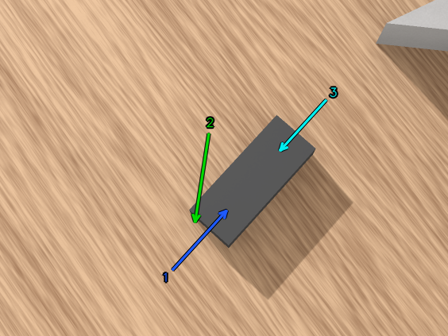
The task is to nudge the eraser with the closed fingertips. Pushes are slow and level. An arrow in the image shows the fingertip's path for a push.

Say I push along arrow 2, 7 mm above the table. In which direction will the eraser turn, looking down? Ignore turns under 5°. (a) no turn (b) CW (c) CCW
c

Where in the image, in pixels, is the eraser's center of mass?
(252, 181)
